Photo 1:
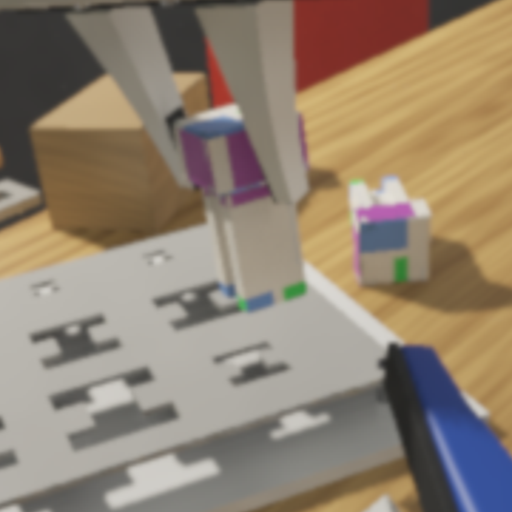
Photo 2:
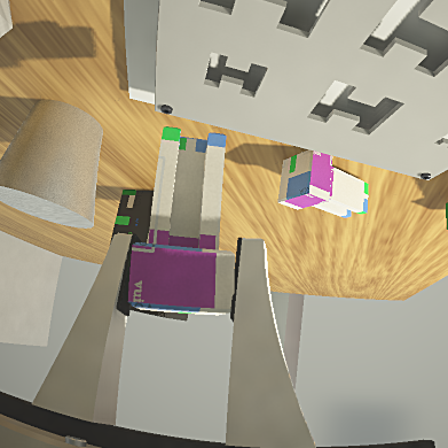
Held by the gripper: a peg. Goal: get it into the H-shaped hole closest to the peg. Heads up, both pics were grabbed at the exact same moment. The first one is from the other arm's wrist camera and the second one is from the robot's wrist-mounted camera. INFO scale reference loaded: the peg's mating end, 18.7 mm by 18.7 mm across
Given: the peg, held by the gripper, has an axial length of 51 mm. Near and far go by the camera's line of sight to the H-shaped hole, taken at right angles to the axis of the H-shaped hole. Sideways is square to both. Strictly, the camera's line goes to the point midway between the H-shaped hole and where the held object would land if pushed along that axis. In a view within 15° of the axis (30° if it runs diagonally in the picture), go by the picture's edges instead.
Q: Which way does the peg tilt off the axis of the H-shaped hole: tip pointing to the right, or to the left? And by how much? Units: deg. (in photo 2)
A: 6° left
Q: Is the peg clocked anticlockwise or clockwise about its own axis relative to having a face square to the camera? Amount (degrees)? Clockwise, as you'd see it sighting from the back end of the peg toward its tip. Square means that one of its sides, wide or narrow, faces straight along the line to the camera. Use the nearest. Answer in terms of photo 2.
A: 1° clockwise
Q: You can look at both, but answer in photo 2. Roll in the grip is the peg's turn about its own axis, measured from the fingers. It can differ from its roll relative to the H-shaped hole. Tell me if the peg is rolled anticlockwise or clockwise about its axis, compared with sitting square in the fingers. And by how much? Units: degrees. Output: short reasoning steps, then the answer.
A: Across its tip, its midline runs from (166, 139) to (219, 146)
Square in the fingers, that would run from (167, 143) to (219, 141)
So it's rolled about 20° clockwise
Answer: 20° clockwise
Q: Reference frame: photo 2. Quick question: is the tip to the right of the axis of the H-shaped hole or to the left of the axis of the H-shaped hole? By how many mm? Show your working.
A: Tip at (192, 142), H-shaped hole at (234, 76)
Gap along the axis ≈ 26.0 mm
Pushed straight in, it lands at (210, 75)
Its miss has a component of 22.6 px to the left
Scale that way ≈ 2.91 px/mm
Offset = 22.6 / 2.91 = 7.8 mm
Answer: 7.8 mm left
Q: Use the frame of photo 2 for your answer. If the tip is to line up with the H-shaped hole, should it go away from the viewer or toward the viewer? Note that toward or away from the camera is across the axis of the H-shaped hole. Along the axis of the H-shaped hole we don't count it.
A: toward
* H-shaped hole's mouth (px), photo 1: (251, 363)
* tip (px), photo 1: (264, 295)
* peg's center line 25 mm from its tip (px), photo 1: (250, 211)
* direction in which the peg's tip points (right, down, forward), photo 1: [0.18, 0.86, 0.47]
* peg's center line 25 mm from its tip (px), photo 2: (184, 221)
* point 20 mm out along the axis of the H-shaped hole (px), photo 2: (221, 127)
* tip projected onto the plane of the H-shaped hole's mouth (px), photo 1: (271, 372)
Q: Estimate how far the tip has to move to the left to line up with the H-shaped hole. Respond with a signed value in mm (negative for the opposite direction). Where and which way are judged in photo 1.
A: 5.7
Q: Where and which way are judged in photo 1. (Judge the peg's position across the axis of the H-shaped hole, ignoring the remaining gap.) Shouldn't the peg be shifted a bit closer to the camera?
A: No
